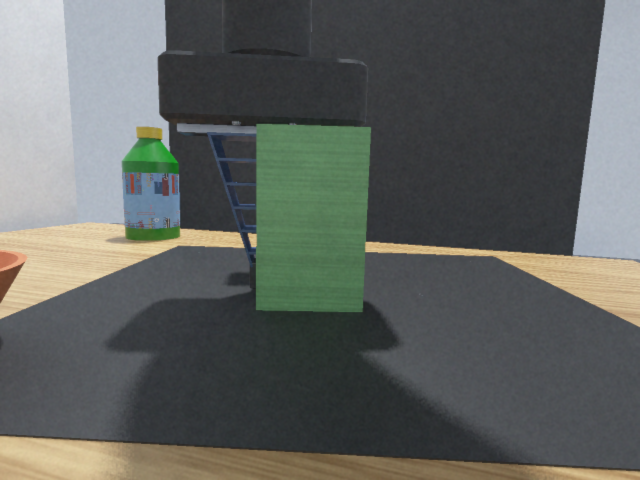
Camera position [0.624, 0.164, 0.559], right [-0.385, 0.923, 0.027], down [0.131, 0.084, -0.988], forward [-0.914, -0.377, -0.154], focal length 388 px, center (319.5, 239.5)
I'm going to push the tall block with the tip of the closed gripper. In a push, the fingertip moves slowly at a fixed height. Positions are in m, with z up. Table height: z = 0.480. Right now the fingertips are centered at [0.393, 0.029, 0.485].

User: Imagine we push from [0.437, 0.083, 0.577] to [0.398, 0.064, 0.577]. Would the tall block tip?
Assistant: Yes.
